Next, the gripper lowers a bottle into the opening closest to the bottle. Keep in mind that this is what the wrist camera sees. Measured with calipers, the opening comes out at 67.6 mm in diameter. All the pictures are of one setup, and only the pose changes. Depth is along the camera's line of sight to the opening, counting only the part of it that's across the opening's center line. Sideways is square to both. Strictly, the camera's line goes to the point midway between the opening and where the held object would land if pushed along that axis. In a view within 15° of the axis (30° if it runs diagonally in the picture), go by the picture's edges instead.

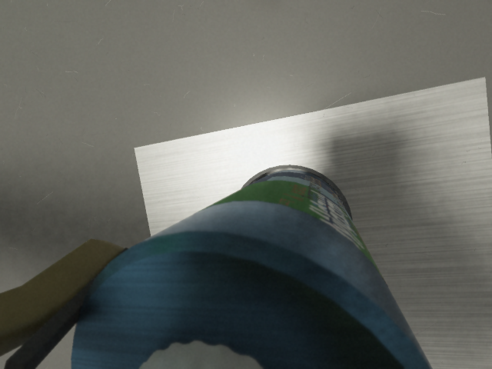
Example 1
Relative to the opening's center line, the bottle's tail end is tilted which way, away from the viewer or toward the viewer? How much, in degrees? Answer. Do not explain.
away, 2°

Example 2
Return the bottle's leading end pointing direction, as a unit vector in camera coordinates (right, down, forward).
[0.27, -0.14, 0.95]

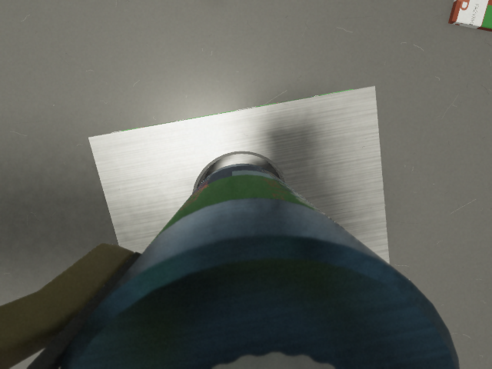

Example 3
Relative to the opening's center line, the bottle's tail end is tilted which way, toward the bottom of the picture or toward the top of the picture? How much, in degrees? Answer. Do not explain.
down, 1°

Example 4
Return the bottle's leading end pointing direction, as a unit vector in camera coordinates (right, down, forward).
[-0.06, -0.17, 0.98]

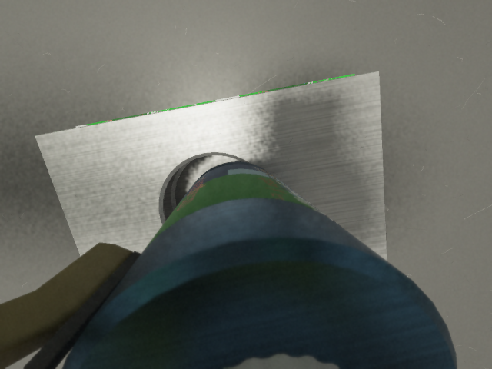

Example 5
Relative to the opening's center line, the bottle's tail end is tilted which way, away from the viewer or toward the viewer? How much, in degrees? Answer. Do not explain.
toward, 4°

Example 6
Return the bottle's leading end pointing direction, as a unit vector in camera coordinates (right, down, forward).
[-0.09, -0.18, 0.98]

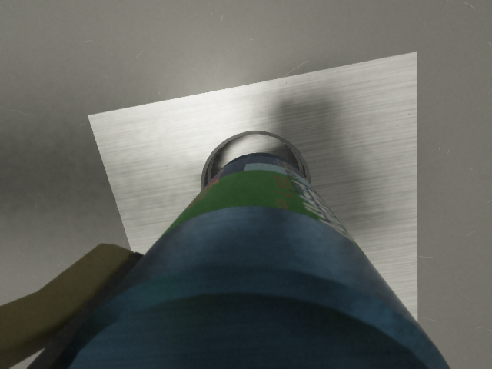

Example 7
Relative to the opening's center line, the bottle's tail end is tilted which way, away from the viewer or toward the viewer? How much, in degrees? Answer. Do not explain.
away, 1°

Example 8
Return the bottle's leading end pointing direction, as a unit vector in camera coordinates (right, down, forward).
[0.06, -0.26, 0.96]

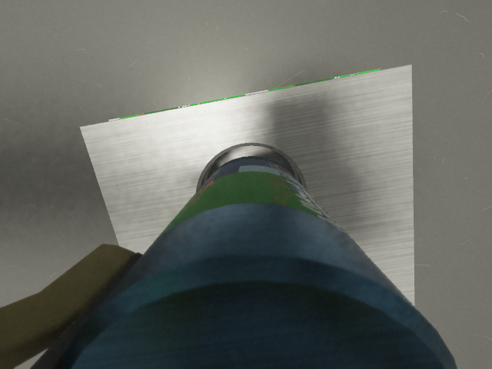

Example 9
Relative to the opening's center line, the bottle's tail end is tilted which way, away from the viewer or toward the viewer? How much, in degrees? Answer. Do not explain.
0°

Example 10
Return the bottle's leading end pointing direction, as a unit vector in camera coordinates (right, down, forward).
[0.01, -0.23, 0.97]

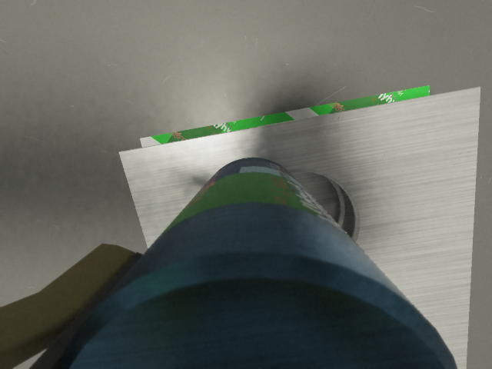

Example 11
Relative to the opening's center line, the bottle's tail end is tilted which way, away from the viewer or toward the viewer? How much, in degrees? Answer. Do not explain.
toward, 1°

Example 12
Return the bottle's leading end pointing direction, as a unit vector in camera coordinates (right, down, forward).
[0.02, -0.22, 0.98]

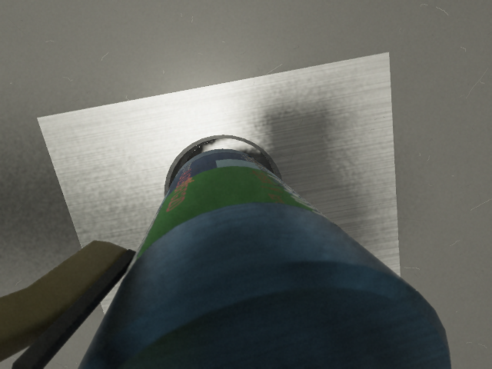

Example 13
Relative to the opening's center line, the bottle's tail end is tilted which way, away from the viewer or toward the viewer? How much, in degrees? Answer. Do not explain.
away, 1°

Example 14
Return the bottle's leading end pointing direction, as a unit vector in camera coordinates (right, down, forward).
[-0.18, -0.27, 0.95]

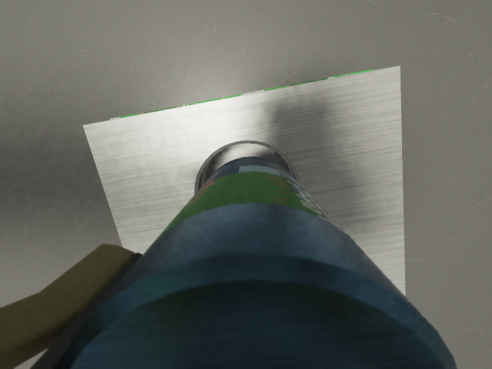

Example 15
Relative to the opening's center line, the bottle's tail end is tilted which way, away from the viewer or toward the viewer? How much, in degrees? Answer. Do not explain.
0°

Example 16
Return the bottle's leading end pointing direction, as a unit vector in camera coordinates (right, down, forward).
[0.01, -0.23, 0.97]
